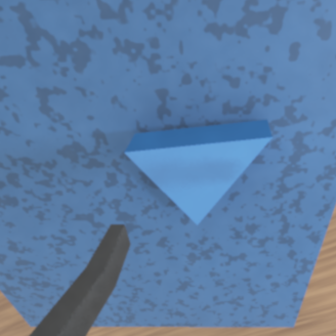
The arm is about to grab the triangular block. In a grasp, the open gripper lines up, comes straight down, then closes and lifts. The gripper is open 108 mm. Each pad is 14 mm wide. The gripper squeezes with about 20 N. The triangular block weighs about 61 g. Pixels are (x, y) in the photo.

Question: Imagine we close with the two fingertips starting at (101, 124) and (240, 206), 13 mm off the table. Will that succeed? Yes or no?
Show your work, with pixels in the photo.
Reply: Way in: clear.
The fingers overlap it by 10 mm from their tips.
Width at the pads: 67 mm
Once gripped, the pads press on it head-on.
Weight: about 61 g
Center of mass: (198, 165), 15 mm horizontally from the middle of where it's gripped
The pads can hold that.
Answer: Yes
